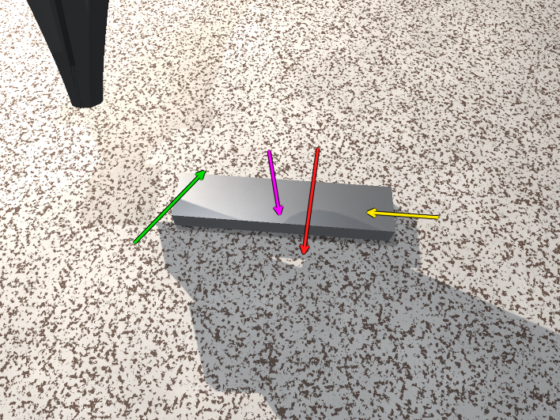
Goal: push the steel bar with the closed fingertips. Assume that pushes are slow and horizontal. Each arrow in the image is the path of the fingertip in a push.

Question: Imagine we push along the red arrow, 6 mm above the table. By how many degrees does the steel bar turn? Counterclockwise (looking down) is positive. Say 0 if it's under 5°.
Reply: -40
